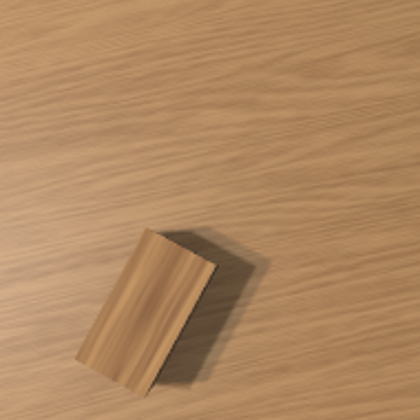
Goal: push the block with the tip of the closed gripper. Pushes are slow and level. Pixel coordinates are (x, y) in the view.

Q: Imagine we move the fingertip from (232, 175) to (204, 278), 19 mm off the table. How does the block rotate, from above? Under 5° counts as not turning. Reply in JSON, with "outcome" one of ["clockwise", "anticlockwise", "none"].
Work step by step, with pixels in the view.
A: In the view, it goes mostly down.
The center of mass is at (150, 310).
The push's line passes right of the center of mass.
Pushing down, right of the center of mass, turns it clockwise.
Answer: {"outcome": "clockwise"}
